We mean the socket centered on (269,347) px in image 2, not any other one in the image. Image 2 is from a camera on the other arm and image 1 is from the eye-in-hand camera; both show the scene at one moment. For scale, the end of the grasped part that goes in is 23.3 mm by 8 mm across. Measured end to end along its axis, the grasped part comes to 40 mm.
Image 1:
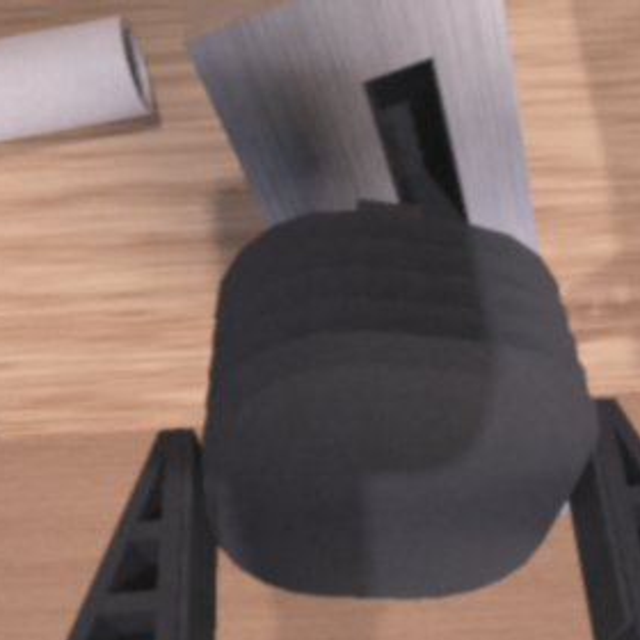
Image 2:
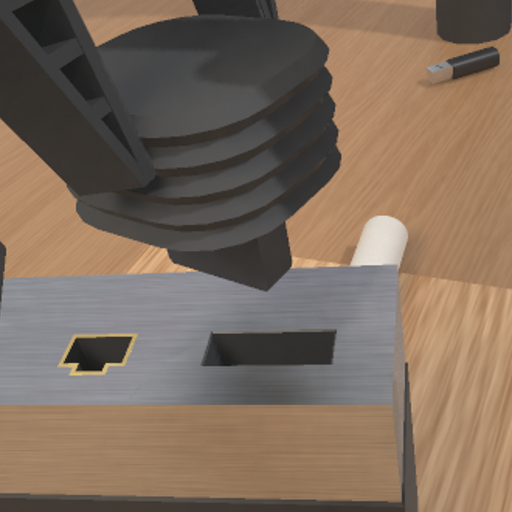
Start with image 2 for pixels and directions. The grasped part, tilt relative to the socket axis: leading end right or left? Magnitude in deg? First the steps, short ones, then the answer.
Leading end at (230, 265)
30 mm back along its center line: (194, 117)
If it were straight, that would be at (192, 121)
The difference has a component of 3.6 px right
At about 6.2 px/mm, that's 3.6 / 6.2 = 0.6 mm
Its rear end leans asin(0.6 / 30) = 1° that way, so its leading end points left
Answer: 1° left
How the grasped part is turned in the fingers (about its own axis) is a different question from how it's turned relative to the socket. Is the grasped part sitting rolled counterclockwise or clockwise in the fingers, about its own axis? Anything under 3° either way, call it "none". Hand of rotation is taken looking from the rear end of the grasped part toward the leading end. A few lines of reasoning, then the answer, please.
Across its leading end, its midline runs from (218, 277) to (242, 254)
Square in the fingers, that would run from (221, 277) to (239, 254)
So it's rolled about 11° clockwise
Answer: clockwise
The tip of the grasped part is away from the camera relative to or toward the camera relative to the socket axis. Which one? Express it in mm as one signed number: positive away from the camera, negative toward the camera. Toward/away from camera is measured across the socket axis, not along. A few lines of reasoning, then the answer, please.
Image 2: leading end at (230, 265), socket at (269, 347)
Image 1: leading end at (374, 277), socket at (421, 161)
Let g be the gap along the axis, d the offset away from image 2's camera, and s the offset to the right in image 2
s ≈ -3.2 mm
In image 2 it looks 16.6 mm out along the axis: 0.73 g + 0.69 d + 0.01 s = 16.6
In image 1 it looks -9.9 mm across the axis (right is positive): -0.94 d - 0.35 s = -9.9
Solving: g = 11.7 mm, d = 11.7 mm
Answer: +11.7
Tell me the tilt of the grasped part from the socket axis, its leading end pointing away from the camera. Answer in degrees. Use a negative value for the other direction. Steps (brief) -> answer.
If it were straight, the grasped part would be seen about 53° from end-on
It's seen about 55° from end-on
Its rear end leans 55 - 53 = 2° away from the camera, so its leading end points toward the camera
Answer: -2
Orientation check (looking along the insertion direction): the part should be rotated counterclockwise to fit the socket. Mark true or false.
True
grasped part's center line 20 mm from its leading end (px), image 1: (383, 377)
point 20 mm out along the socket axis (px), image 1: (442, 247)
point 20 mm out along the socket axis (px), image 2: (248, 263)
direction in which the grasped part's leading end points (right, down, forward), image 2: [0.13, 0.78, 0.62]
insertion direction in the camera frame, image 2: [0.14, 0.75, 0.65]
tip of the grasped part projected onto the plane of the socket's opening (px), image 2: (243, 311)
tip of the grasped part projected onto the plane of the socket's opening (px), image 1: (367, 228)
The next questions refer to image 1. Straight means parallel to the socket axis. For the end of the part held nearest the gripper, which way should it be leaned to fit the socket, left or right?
right
